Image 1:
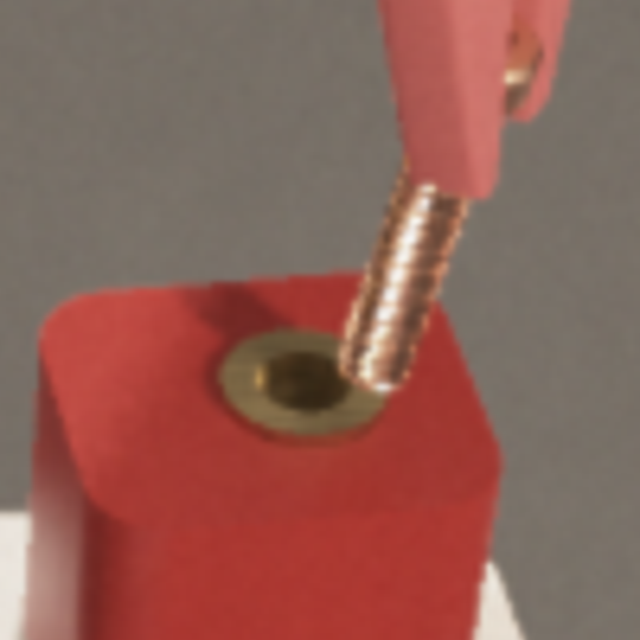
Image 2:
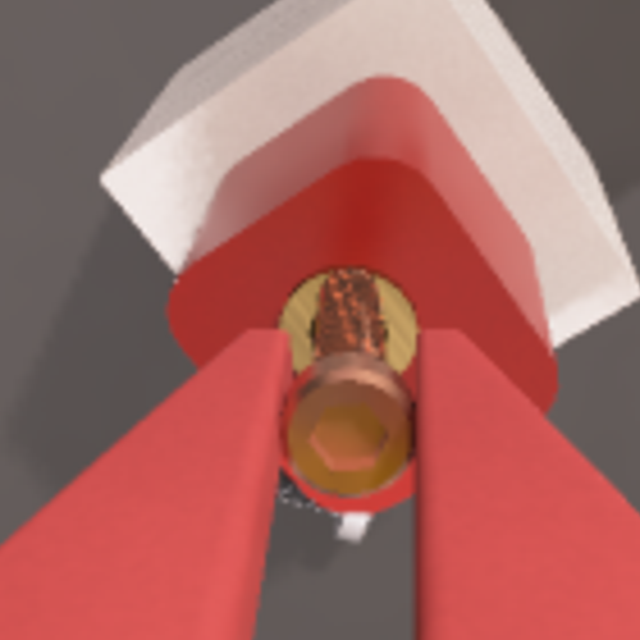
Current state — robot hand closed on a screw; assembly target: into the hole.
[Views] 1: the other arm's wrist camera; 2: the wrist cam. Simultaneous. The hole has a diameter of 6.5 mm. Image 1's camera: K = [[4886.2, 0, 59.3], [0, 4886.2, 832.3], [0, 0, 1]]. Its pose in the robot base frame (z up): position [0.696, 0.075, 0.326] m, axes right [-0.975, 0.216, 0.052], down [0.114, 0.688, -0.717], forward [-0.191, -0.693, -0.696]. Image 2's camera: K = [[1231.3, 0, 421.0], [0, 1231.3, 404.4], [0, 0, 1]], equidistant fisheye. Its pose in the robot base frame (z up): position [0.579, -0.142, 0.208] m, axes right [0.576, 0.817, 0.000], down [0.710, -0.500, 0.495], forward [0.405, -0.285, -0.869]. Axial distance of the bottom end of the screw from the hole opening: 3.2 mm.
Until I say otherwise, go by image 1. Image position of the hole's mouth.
(304, 381)

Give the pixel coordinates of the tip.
(373, 366)

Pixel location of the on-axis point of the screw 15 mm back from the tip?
(427, 206)

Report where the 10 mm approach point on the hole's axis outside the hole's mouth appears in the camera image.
(317, 264)

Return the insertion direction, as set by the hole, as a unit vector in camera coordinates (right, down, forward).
[-0.05, 0.72, 0.70]

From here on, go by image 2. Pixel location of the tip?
(349, 297)

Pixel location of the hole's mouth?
(348, 333)

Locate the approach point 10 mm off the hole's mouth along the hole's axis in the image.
(341, 393)

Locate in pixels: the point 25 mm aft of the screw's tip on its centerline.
(349, 407)

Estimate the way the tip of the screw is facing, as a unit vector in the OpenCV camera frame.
[-0.05, -0.34, 0.94]

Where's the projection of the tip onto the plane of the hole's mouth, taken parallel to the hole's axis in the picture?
(351, 281)

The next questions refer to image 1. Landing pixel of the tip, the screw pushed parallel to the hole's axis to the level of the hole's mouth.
(368, 404)

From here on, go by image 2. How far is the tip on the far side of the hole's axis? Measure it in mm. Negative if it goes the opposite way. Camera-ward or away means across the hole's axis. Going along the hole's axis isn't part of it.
-4.8

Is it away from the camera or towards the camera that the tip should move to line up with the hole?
away

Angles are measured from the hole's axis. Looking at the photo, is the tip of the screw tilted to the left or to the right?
To the left.

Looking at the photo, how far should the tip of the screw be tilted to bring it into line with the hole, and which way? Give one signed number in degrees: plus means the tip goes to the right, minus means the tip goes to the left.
2°

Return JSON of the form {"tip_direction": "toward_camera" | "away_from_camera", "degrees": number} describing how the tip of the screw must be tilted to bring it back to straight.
{"tip_direction": "toward_camera", "degrees": 10}

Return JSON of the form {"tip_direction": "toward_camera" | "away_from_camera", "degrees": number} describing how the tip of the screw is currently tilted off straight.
{"tip_direction": "away_from_camera", "degrees": 10}

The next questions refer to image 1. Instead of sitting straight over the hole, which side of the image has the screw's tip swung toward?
Left

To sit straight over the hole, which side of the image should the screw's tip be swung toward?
Right
